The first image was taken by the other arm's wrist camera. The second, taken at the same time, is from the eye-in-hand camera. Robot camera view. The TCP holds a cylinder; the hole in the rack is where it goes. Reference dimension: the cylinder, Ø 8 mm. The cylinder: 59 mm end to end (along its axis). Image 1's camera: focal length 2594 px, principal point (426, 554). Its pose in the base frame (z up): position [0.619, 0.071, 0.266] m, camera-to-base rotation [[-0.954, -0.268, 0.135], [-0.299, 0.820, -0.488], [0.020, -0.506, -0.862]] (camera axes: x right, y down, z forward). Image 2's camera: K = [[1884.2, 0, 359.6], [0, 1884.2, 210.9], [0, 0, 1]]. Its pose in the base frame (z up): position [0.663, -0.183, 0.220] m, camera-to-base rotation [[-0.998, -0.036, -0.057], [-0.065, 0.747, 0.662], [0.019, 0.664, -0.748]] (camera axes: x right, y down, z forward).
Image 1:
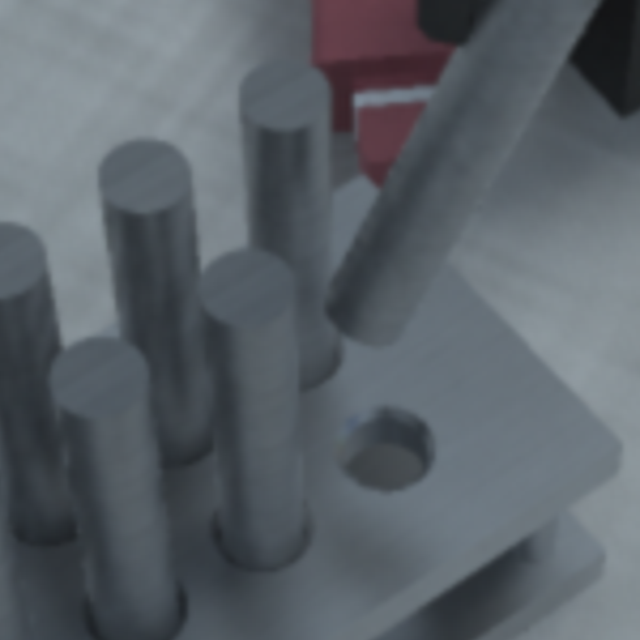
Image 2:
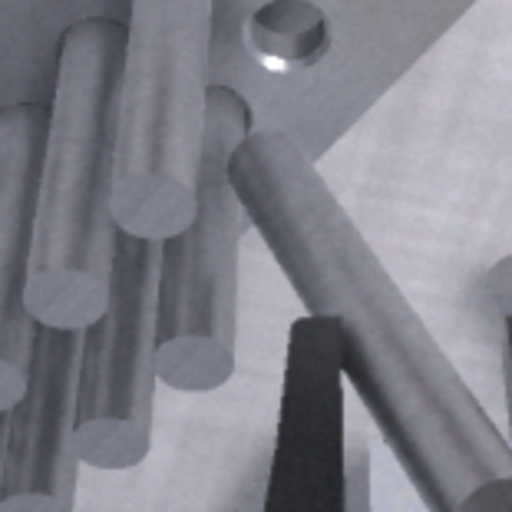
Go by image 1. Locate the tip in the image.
(365, 312)
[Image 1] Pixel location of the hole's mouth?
(385, 448)
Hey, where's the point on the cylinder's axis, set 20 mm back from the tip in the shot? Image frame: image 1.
(448, 163)
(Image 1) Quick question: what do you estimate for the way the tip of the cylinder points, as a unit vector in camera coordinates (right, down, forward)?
[-0.37, 0.56, 0.74]
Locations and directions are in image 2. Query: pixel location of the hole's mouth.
(287, 34)
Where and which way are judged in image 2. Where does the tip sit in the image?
(265, 165)
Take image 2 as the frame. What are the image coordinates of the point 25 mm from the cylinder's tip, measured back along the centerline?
(346, 290)
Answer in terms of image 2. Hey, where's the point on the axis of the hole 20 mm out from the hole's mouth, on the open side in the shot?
(285, 151)
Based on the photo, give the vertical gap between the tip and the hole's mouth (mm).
22
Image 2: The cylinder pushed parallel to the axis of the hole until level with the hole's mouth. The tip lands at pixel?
(269, 35)
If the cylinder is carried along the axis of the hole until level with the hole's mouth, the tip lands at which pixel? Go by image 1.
(365, 445)
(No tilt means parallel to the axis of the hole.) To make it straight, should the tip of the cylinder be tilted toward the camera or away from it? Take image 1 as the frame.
The tip should be tilted 7° away from the camera.
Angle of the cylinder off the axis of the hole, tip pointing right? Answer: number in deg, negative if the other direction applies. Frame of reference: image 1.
-21
